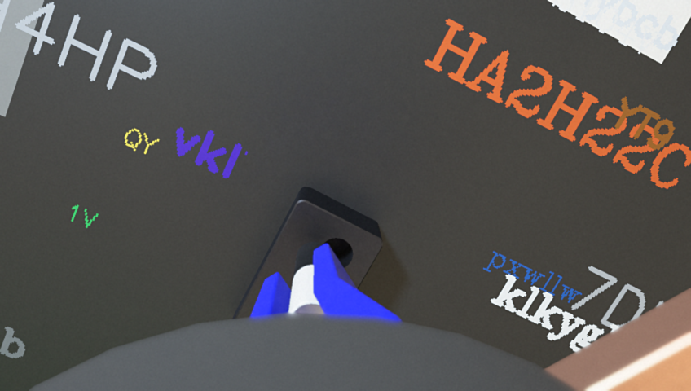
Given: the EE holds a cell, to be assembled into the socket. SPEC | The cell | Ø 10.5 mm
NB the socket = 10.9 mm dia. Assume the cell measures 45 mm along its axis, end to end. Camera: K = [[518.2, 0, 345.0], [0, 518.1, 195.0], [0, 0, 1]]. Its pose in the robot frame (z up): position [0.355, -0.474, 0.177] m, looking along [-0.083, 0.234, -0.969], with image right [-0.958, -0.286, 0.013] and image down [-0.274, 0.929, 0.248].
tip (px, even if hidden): x=313, y=257
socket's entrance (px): x=336, y=253
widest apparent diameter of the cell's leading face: 33 px
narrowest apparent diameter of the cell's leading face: 31 px
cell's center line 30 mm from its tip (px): x=312, y=297
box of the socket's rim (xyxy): [319, 238, 353, 269]
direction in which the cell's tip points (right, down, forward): [-0.05, -0.21, 0.98]
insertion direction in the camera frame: [-0.01, -0.25, 0.97]
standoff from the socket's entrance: 9.4 mm
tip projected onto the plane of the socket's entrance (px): x=314, y=247

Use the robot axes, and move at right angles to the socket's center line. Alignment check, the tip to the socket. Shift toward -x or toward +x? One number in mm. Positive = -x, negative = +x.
7.3

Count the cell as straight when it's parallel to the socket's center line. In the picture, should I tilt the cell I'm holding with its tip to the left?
No

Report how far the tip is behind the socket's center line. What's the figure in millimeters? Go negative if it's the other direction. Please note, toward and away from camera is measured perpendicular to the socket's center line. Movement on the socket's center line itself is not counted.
-1.8

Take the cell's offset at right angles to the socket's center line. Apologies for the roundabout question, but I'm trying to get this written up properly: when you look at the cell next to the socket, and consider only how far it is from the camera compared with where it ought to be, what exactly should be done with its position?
Move it farther from the camera

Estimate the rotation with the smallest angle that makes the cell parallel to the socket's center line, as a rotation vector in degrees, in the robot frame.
[-3, 1, 0]

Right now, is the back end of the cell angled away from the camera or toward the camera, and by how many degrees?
Toward the camera, 2.2 degrees

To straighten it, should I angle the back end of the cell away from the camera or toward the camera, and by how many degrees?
Away from the camera, 2.2 degrees

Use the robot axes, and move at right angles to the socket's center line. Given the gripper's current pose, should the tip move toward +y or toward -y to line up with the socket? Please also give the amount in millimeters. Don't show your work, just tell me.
+y, 0.2 mm

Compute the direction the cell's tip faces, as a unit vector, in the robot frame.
[0.02, 0.05, -1.00]
